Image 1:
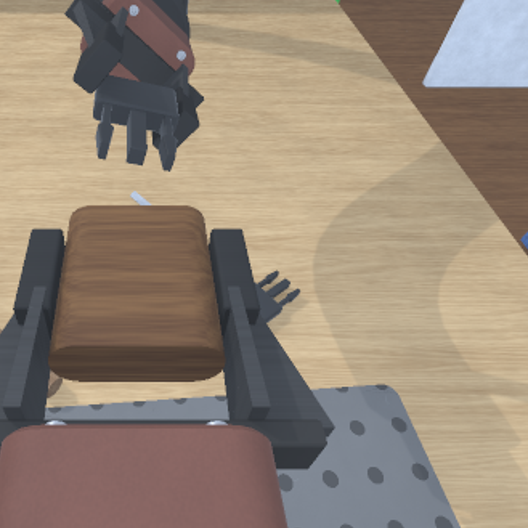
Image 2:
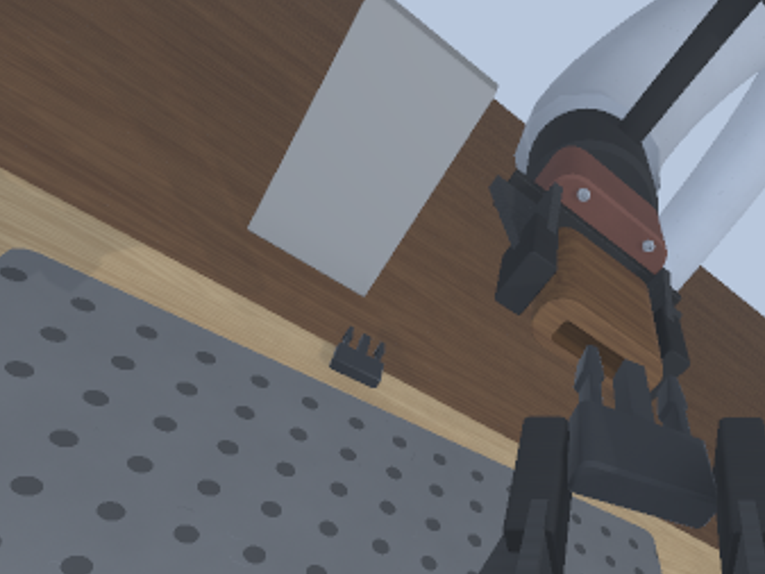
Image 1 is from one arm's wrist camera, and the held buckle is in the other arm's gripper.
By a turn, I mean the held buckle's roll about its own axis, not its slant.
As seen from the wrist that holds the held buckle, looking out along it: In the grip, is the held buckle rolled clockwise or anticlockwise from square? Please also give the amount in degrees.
Clockwise, 28°
